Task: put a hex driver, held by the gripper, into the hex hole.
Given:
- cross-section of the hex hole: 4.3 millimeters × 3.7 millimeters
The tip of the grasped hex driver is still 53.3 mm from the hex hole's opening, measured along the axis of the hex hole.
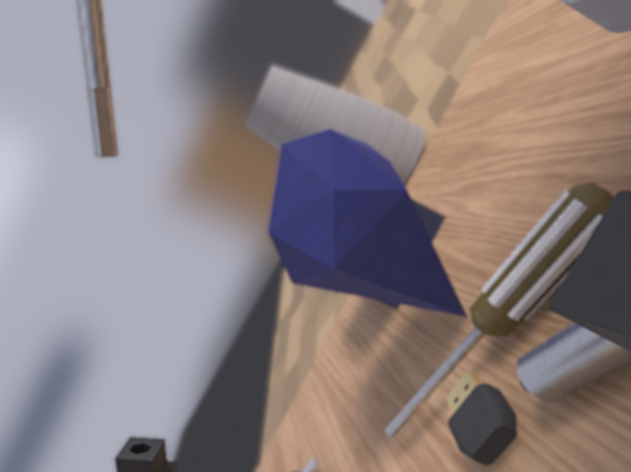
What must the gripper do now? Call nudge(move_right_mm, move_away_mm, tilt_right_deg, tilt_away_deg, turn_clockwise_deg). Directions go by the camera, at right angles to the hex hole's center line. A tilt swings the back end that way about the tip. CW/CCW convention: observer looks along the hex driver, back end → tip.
nudge(0.0, 0.0, 0, 0, 0)
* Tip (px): (106, 157)
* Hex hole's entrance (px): (140, 448)
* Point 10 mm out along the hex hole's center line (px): (135, 401)
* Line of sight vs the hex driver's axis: 88.0 deg
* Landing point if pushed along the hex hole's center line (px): (140, 448)
